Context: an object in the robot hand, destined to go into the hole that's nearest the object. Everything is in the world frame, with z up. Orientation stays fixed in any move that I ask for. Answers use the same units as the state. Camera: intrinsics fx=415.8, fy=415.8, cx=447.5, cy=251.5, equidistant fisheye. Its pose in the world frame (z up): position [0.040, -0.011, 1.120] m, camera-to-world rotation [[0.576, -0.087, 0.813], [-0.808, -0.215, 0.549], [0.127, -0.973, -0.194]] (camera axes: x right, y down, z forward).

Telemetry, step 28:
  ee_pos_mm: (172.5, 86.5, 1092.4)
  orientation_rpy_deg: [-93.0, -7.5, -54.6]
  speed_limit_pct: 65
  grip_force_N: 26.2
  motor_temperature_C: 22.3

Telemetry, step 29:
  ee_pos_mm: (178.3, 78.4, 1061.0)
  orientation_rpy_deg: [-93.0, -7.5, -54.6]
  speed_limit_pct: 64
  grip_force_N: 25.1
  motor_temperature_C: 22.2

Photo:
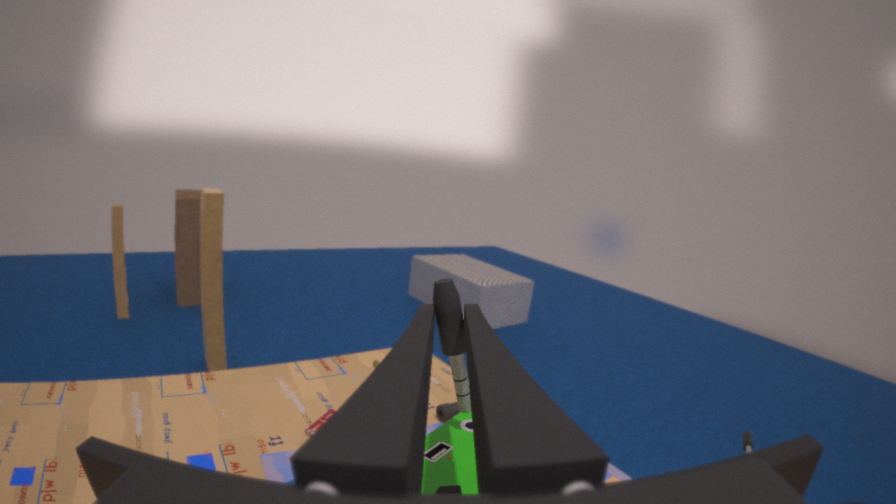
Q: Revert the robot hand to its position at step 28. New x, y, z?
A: (172.5, 86.5, 1092.4)
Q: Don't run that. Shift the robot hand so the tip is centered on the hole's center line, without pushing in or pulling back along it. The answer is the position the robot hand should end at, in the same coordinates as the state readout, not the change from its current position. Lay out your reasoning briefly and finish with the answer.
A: Now at (178.3, 78.4, 1061.0)
Move by (5.4, -0.9, 0.1)
x: 178.3 + 5.4 = 183.7
y: 78.4 - 0.9 = 77.5
z: 1061.0 + 0.1 = 1061.1
So: (183.7, 77.5, 1061.1)
